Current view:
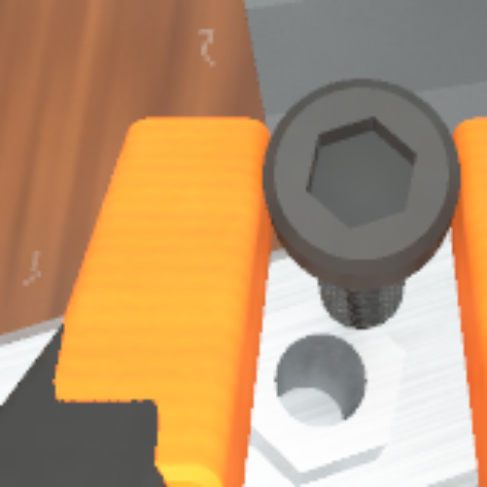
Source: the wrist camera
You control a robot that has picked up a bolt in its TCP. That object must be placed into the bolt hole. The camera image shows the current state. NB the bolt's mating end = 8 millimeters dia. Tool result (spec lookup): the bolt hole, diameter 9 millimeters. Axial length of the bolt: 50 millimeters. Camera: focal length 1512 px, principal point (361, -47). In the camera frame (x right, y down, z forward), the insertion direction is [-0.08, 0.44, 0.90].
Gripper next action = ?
Tilt the bolt's upper end 4.8° right and 5.4° up in the image, pivoting on its lower end. Shift the bolt 3.0 mm left and 6.5 mm down in the image. Then slide it straight in.
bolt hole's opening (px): (320, 379)
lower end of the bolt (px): (361, 287)
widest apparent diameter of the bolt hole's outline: 94 px
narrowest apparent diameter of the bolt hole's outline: 91 px
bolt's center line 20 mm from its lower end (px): (361, 251)
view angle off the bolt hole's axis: 10.7°
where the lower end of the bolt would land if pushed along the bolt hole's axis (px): (352, 313)
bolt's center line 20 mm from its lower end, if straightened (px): (382, 228)
